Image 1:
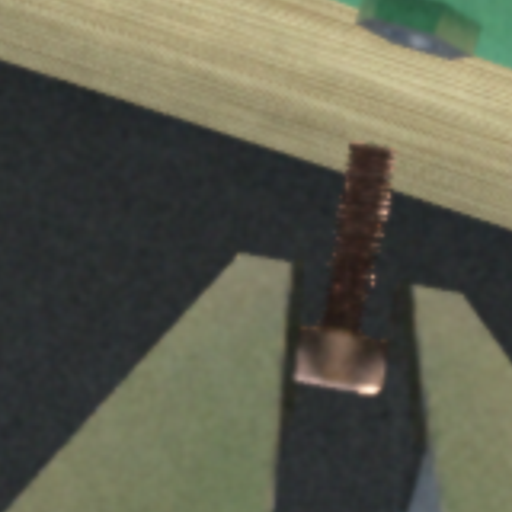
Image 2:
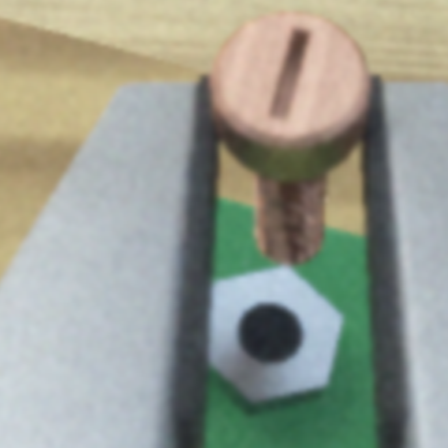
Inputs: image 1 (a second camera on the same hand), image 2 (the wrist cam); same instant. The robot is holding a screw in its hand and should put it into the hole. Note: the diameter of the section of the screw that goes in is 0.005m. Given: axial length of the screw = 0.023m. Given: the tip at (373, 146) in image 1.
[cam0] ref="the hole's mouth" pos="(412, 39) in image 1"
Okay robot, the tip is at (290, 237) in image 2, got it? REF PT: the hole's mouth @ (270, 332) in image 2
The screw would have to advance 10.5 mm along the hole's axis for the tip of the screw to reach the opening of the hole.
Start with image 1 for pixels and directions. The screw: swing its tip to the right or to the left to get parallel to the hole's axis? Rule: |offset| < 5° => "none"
Right

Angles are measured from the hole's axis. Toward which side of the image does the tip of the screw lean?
Left

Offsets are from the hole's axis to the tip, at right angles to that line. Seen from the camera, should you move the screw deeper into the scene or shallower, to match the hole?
Shallower
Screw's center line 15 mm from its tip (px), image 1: (346, 300)
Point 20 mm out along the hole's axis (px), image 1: (346, 240)
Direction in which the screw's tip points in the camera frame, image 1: [0.18, -0.98, 0.05]
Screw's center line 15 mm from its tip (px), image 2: (290, 138)
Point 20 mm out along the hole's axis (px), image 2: (308, 214)
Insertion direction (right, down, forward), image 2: [-0.14, 0.46, 0.88]
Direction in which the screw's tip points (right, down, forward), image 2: [0.00, 0.44, 0.90]
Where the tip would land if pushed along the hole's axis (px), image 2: (271, 296)
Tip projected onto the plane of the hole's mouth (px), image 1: (407, 44)
